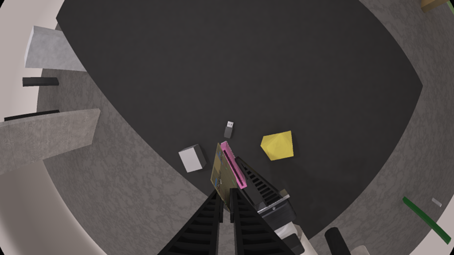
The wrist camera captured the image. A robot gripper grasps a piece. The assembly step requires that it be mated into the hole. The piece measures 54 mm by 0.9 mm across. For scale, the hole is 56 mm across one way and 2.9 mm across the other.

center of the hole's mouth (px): (233, 169)
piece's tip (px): (227, 161)
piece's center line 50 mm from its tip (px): (227, 182)
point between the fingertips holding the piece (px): (226, 192)
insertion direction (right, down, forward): [0.00, -0.11, 0.99]
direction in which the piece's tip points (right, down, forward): [0.01, -0.21, 0.98]

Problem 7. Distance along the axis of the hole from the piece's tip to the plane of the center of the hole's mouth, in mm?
Unclear at this size: probably 0 to 9 mm. A closer look would settle it.
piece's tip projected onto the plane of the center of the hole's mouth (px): (227, 160)

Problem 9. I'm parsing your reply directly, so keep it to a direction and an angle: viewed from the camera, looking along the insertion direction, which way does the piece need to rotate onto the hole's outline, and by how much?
counterclockwise 3°

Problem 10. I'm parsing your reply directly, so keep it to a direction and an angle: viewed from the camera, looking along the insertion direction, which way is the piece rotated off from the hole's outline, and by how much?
clockwise 3°

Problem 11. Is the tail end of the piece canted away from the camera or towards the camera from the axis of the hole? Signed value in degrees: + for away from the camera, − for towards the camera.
6

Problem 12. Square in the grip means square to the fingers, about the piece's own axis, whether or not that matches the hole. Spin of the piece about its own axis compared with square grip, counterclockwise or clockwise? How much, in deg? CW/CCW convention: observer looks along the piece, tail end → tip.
counterclockwise, 24°

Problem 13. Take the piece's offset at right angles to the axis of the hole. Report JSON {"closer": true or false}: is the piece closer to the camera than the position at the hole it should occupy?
{"closer": true}

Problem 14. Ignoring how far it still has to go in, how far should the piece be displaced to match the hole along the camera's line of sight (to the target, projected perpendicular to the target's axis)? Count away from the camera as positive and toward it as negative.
+12.7 mm
